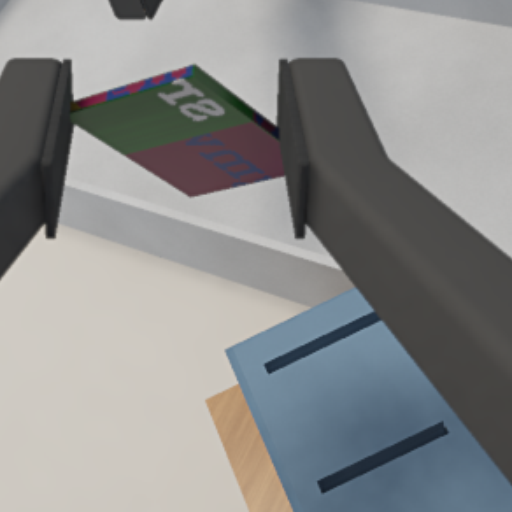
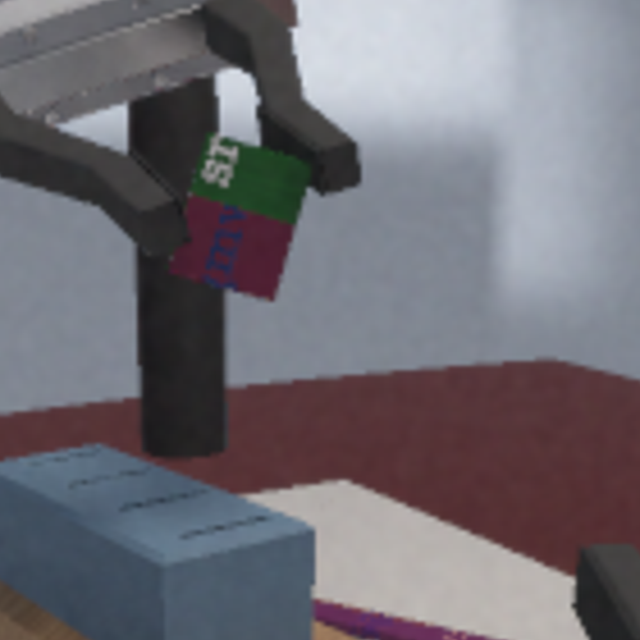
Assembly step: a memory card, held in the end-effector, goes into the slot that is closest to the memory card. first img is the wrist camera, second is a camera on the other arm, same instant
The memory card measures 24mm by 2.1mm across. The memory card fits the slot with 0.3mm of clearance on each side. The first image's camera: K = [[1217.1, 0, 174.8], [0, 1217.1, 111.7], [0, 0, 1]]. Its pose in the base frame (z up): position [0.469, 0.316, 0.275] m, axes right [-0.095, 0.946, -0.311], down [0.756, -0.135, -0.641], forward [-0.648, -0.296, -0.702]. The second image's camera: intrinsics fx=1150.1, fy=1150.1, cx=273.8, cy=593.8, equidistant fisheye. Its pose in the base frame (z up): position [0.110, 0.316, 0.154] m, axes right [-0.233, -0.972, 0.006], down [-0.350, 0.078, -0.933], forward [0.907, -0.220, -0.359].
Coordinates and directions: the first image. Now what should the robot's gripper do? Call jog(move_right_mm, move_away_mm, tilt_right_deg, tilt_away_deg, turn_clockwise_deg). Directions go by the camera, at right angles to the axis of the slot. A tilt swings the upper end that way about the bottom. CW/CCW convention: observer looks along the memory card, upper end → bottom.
jog(-0.1, 1.8, 21, 3, -30)

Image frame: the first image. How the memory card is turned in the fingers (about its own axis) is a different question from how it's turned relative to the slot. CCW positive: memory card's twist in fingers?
-6°
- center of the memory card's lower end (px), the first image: (252, 178)
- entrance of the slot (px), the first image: (324, 341)
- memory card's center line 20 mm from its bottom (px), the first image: (176, 125)
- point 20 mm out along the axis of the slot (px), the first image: (298, 284)
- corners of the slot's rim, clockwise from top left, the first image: (263, 363), (379, 308), (385, 318), (268, 374)
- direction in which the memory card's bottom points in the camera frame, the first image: [0.60, 0.42, 0.68]
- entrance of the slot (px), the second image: (226, 526)
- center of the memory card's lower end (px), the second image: (220, 287)
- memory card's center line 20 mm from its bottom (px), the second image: (245, 199)
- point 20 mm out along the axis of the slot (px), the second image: (225, 439)
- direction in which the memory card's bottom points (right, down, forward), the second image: [-0.27, 0.96, 0.11]
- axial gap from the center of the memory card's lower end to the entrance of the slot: 0.0533 m
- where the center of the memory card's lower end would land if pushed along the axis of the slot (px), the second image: (221, 524)
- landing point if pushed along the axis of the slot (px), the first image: (327, 348)

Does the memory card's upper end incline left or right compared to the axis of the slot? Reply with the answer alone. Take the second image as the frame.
right

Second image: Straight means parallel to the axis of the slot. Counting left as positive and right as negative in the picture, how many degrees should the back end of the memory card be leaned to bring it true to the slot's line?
16°
